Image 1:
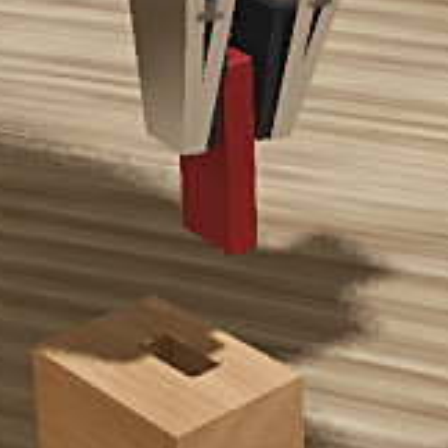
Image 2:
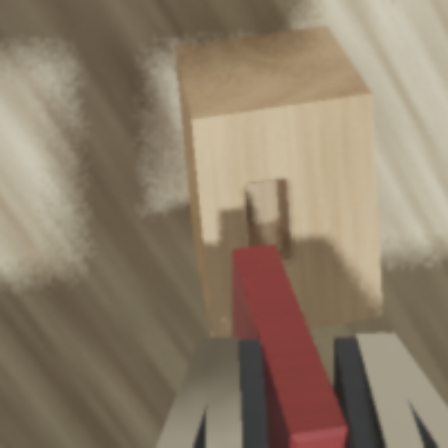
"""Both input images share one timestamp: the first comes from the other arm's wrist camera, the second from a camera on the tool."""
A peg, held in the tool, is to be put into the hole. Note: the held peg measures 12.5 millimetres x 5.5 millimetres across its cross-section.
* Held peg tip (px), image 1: (219, 237)
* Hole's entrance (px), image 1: (180, 353)
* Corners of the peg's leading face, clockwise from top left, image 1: (185, 228), (209, 219), (254, 247), (230, 257)
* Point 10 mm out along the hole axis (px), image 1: (177, 298)
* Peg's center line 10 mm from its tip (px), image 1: (217, 180)
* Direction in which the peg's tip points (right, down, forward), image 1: [0.06, 0.91, 0.40]
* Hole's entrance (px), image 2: (269, 224)
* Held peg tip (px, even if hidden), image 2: (253, 290)
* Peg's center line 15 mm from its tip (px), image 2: (279, 370)
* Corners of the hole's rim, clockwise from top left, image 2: (244, 187), (287, 180), (293, 261), (251, 268)
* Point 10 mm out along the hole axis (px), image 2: (282, 265)
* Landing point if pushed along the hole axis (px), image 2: (229, 203)
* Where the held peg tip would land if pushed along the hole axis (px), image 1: (224, 352)
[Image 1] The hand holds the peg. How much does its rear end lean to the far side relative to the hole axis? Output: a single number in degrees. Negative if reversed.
-2
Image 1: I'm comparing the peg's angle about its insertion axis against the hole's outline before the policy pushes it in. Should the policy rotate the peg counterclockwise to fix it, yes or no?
Yes.
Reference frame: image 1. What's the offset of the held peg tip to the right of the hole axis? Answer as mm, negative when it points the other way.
7.0
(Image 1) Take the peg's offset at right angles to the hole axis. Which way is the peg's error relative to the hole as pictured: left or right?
Right
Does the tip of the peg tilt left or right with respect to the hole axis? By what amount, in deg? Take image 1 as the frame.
0 degrees
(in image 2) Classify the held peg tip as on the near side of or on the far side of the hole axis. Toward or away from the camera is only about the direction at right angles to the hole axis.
Near side
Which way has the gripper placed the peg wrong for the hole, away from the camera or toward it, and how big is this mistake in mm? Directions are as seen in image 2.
Toward the camera, 5.4 mm.
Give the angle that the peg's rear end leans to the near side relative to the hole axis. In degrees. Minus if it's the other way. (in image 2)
1
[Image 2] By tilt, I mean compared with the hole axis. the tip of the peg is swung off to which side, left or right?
left
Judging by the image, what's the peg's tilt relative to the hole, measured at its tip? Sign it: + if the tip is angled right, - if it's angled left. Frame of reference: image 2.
-2°
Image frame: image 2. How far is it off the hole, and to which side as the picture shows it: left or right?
4.5 mm to the left
